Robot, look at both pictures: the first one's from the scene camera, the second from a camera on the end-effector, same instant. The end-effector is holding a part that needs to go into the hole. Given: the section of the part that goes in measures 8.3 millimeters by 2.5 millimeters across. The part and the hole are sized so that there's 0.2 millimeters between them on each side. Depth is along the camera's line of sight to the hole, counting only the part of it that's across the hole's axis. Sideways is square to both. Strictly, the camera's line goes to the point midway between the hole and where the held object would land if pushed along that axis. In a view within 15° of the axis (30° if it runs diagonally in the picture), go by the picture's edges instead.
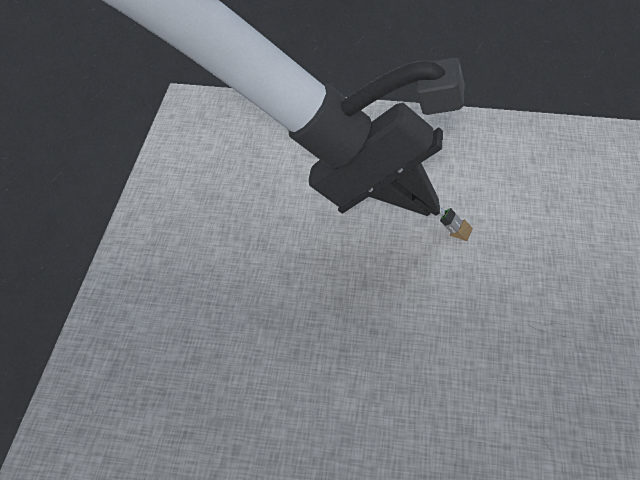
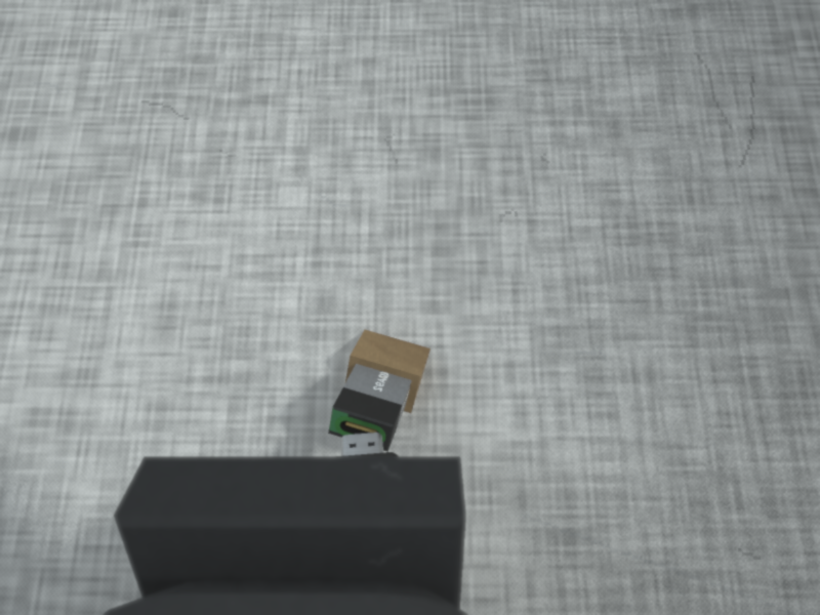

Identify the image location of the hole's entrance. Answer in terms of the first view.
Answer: [445, 214]
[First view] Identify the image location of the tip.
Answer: [443, 212]
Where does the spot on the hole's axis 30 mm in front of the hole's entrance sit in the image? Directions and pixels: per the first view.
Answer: [423, 189]
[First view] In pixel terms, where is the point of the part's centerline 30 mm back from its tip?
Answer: [418, 197]
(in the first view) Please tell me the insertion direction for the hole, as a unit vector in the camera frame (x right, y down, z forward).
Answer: [0.66, 0.68, 0.31]
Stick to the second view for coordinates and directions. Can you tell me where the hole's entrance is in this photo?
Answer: [360, 430]
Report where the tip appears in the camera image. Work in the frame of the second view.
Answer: [361, 437]
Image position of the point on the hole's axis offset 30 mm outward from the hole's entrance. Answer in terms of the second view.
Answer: [307, 544]
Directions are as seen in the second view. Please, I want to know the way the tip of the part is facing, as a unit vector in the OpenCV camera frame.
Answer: [-0.11, -0.54, 0.83]
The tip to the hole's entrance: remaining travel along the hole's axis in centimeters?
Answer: 0.3 cm
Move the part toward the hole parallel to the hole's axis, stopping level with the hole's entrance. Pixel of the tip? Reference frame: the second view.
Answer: [365, 429]
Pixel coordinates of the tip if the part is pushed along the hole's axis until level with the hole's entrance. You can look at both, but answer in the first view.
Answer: [445, 214]
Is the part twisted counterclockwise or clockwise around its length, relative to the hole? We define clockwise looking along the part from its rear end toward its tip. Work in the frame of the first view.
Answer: Counterclockwise
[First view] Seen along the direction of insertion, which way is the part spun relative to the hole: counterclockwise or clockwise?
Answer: It's spun counterclockwise.
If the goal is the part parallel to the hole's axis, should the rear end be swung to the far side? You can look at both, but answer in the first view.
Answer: Yes
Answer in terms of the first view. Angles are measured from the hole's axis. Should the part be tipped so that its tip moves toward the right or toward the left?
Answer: Its tip should move toward the left.
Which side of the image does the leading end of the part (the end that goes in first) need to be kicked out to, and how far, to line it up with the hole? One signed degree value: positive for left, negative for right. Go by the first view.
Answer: 14.2°
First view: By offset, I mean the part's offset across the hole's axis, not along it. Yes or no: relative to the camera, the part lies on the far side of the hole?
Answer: No
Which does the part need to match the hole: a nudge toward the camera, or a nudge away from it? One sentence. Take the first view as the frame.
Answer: It needs a nudge away from the camera.
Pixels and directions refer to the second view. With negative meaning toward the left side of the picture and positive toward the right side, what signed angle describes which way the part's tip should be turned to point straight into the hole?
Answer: +19.5°
